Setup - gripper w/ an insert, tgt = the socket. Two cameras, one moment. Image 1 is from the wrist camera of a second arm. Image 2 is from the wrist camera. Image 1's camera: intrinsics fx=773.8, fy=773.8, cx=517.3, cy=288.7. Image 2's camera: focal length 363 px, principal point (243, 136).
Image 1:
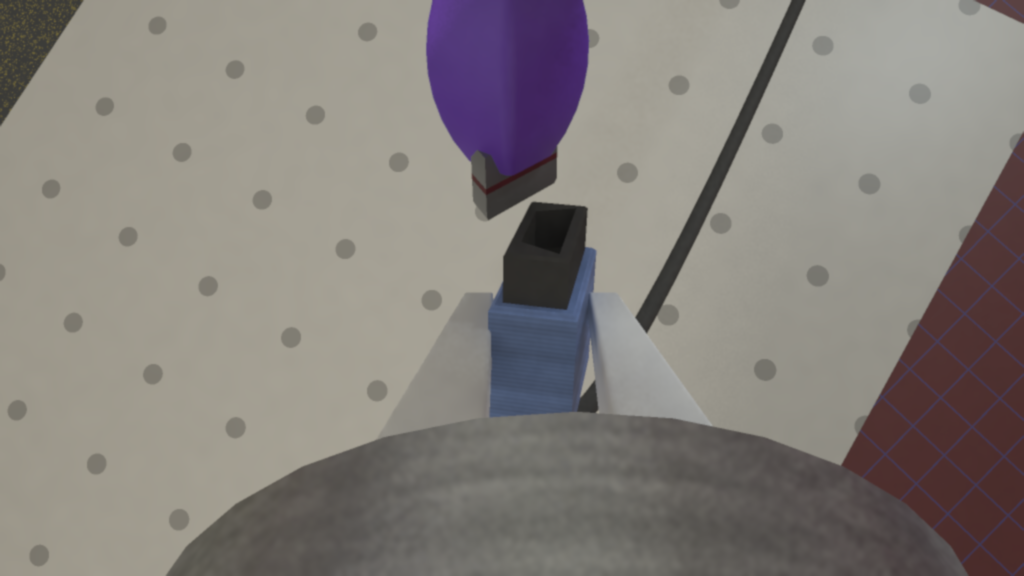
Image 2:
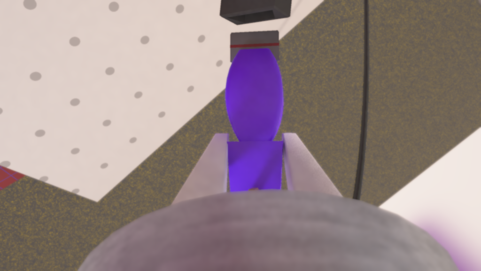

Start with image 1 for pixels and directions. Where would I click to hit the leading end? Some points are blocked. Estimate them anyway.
(510, 196)
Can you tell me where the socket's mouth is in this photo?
(548, 227)
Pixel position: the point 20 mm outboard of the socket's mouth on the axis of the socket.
(554, 69)
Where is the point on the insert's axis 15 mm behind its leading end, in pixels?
(509, 86)
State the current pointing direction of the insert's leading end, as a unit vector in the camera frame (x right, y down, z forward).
[0.01, 0.82, 0.57]
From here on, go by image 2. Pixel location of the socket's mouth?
(253, 17)
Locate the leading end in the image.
(255, 34)
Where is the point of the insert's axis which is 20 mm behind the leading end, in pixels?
(255, 101)
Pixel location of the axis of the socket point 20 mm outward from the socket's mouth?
(246, 90)
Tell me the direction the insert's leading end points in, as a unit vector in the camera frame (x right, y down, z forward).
[0.00, -1.00, 0.10]
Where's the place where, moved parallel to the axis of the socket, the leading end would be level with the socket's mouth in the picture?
(255, 25)
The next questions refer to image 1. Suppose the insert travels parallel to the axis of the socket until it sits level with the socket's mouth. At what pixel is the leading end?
(510, 214)
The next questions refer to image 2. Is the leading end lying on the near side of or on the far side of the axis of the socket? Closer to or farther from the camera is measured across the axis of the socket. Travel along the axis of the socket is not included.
far side
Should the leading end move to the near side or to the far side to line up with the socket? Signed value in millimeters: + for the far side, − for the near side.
-6.6
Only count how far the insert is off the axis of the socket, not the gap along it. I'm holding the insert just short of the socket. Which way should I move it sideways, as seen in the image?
Left.
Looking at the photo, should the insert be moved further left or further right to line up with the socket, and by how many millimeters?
Further left, 0.8 mm
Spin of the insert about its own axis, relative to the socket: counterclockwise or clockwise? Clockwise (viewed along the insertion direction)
clockwise
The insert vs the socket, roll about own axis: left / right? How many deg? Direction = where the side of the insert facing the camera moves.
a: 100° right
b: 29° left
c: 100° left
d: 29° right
d
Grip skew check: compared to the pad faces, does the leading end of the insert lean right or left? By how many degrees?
0°
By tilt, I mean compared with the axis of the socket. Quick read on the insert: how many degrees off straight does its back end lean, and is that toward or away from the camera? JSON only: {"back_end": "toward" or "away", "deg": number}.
{"back_end": "toward", "deg": 4}
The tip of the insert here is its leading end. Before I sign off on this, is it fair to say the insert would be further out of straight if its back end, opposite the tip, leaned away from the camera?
No
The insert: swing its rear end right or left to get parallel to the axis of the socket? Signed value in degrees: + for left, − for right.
6
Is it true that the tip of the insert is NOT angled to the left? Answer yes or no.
no
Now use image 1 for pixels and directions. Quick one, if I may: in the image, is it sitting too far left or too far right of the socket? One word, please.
left
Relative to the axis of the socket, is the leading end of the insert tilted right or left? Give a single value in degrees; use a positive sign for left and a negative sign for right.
-1
